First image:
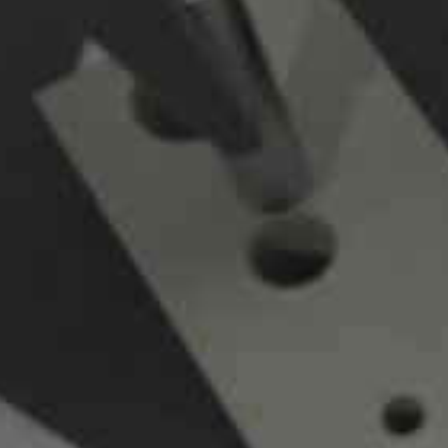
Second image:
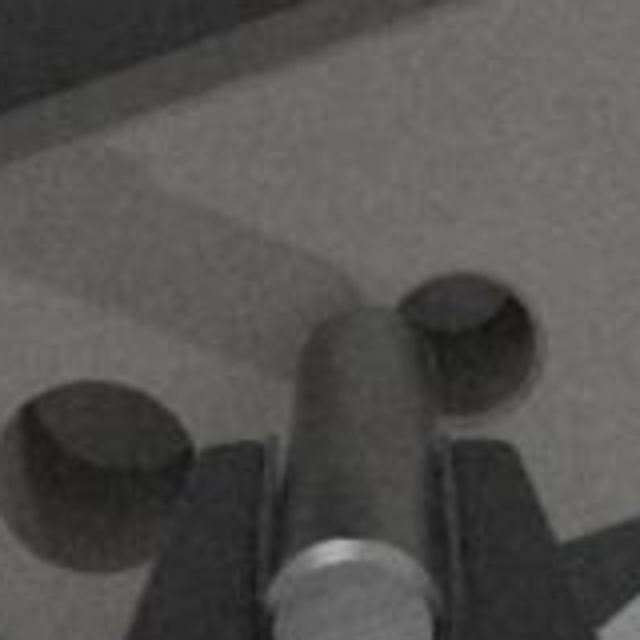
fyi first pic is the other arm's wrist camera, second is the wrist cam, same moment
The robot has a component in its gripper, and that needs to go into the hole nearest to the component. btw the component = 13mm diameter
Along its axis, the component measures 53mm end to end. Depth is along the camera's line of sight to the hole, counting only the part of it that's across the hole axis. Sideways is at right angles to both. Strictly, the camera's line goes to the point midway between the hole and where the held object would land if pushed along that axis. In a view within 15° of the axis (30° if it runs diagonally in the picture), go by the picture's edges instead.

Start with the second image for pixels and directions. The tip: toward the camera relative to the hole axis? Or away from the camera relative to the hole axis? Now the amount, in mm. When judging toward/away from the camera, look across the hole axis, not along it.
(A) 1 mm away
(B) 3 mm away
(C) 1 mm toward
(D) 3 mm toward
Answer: C

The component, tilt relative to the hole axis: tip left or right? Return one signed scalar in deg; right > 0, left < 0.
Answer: 1

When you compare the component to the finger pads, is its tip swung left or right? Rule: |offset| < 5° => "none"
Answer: none

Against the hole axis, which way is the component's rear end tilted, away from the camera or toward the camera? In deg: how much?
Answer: Toward, 1°
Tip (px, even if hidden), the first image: (276, 185)
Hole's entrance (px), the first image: (290, 247)
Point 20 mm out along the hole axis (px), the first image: (256, 181)
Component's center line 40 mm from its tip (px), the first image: (204, 24)
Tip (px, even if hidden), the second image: (367, 367)
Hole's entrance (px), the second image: (460, 349)
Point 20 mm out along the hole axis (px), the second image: (471, 431)
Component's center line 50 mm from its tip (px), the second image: (354, 615)
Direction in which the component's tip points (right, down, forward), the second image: [0.01, -0.22, 0.97]
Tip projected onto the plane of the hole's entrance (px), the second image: (367, 346)
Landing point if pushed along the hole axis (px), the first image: (284, 202)

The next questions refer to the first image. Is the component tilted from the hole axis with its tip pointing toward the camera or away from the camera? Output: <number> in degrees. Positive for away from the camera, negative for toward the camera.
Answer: -1

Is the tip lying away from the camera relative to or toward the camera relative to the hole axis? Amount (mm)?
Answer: Away, 9 mm

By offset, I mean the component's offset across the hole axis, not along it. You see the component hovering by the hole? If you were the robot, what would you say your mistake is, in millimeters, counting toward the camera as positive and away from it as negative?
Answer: -9 mm
